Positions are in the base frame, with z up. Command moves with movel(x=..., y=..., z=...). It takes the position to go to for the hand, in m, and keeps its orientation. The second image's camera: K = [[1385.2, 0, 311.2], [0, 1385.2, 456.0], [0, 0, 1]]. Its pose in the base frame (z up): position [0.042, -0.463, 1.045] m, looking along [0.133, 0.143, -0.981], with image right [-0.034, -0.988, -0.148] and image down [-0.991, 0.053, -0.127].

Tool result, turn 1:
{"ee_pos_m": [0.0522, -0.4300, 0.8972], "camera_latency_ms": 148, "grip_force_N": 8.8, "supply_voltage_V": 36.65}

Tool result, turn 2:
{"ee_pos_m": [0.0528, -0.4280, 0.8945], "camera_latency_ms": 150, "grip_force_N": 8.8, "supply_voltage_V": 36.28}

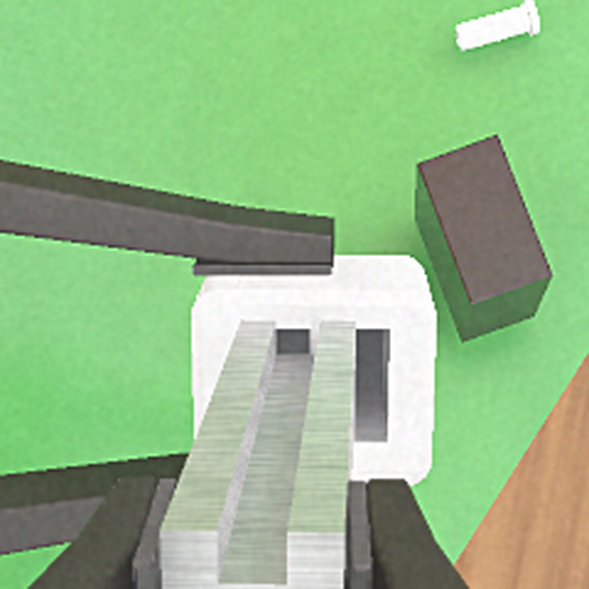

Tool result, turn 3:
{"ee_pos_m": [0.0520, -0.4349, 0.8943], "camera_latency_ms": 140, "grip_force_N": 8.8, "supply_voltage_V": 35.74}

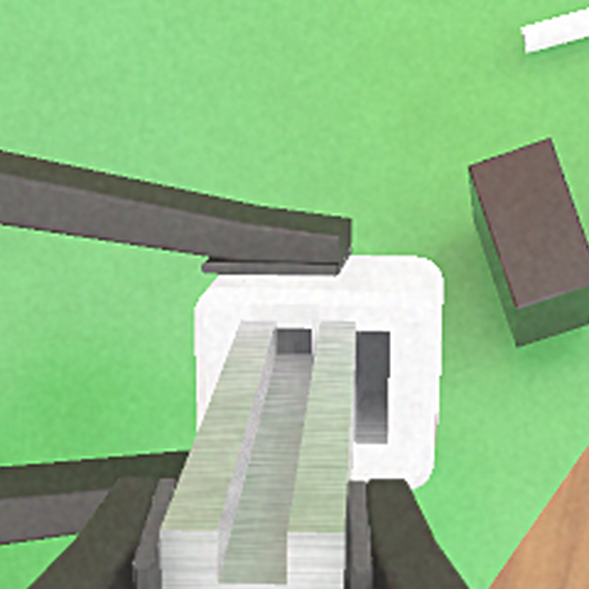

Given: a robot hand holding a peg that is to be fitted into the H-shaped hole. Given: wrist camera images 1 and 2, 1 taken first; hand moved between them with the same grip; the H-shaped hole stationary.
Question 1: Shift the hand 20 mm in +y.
movel(x=0.0520, y=-0.4149, z=0.8943)
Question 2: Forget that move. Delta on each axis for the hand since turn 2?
[-0.0008, -0.0069, -0.0002]
